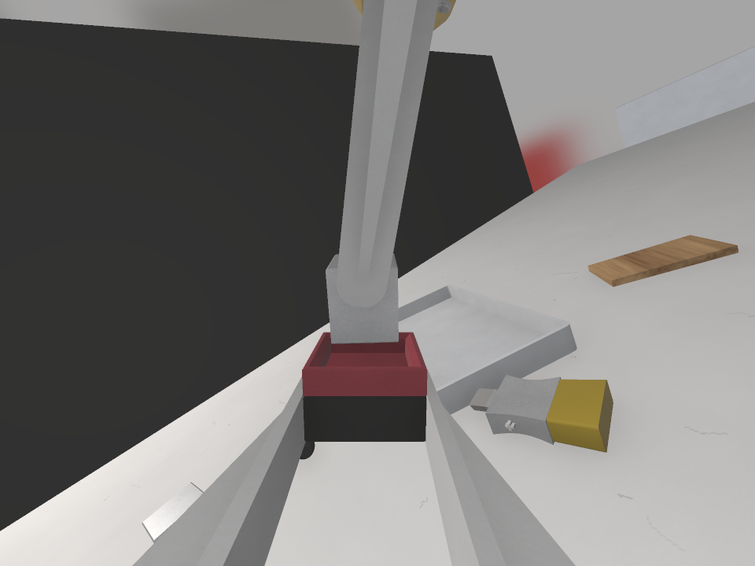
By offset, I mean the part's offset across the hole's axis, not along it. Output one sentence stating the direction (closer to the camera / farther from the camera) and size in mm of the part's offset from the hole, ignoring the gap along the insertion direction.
The part is 8 mm farther from the camera.
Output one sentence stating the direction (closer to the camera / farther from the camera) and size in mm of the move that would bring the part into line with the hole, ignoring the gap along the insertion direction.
Move it 8 mm closer to the camera.
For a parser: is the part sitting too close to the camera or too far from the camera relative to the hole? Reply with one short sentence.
It is too far from the camera.
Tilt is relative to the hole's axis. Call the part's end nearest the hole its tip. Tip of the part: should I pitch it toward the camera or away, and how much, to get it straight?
Toward, 8.5°
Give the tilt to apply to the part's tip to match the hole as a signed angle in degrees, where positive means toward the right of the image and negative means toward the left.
-1.9°
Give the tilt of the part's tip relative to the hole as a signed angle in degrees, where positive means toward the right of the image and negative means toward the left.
+1.9°
